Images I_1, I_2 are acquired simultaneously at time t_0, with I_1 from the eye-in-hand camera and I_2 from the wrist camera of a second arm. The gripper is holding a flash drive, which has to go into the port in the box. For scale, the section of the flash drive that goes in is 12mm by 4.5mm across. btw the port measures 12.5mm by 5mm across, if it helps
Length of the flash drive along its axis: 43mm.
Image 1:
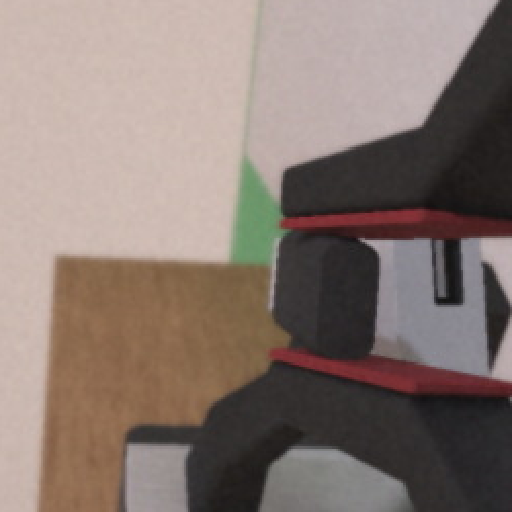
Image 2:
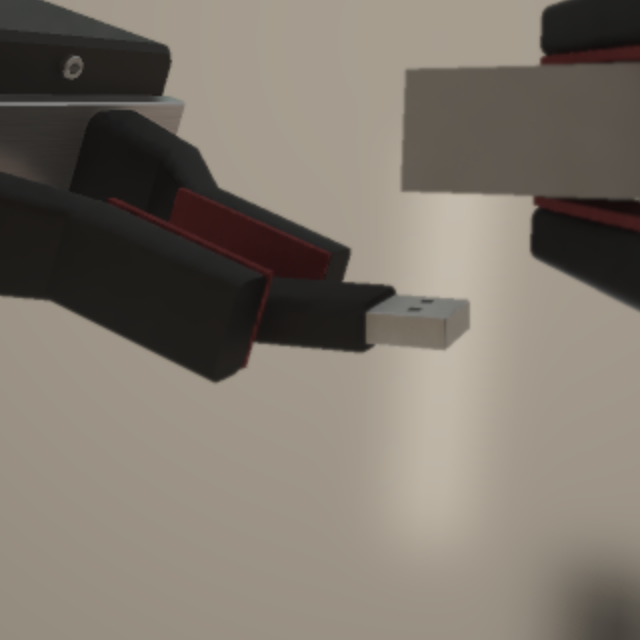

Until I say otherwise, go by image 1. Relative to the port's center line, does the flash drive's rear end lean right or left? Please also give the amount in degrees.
0°
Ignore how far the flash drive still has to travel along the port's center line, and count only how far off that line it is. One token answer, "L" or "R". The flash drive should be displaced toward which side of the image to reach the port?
R
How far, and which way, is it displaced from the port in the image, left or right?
27.4 mm left
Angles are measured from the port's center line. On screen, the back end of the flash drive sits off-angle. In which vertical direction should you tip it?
Up
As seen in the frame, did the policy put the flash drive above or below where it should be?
Below
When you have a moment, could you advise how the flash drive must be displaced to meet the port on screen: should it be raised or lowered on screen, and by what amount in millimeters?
Raised, 1.2 mm
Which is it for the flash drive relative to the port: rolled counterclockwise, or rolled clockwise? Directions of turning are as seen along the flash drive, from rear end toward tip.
clockwise
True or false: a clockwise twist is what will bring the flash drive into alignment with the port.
False
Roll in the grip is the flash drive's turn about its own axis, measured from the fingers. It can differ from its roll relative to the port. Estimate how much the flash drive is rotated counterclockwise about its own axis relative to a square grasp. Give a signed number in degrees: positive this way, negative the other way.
0
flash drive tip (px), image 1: (285, 275)
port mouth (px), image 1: (447, 268)
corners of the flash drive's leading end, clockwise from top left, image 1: (275, 237), (302, 239), (296, 312), (269, 310)
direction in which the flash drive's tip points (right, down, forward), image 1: [-0.06, 0.05, 1.00]
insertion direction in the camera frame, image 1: [-0.06, 0.12, 0.99]
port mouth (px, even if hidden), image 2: (468, 132)
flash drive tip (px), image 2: (458, 324)
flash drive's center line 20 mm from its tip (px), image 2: (331, 313)
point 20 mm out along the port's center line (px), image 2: (349, 131)
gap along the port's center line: 0.6 mm
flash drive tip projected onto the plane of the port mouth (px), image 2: (462, 324)
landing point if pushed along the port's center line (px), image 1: (284, 275)
